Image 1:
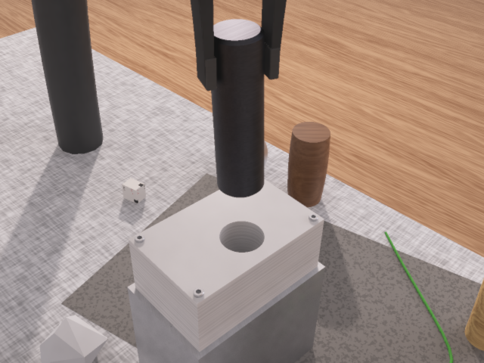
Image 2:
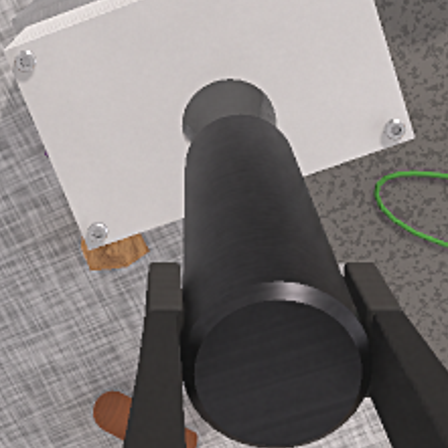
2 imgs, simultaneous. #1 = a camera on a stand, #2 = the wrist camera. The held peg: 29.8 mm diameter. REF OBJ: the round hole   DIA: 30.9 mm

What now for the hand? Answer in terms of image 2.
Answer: Tilt the held peg's back end 2 deg right, pivoting on its tip. Shift the held peg 0.8 mm right and 1.4 mm farther from the camera. Then guide it straight in.
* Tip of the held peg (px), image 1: (240, 184)
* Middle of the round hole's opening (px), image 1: (241, 236)
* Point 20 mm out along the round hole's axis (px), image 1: (242, 214)
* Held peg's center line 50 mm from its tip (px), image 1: (238, 117)
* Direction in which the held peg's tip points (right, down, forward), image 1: [0.02, 0.78, 0.63]
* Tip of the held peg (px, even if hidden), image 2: (239, 164)
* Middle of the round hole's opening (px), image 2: (229, 125)
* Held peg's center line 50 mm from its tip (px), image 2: (252, 236)
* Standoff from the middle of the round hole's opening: 44.7 mm
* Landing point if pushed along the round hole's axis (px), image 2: (225, 122)
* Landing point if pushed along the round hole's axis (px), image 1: (239, 235)
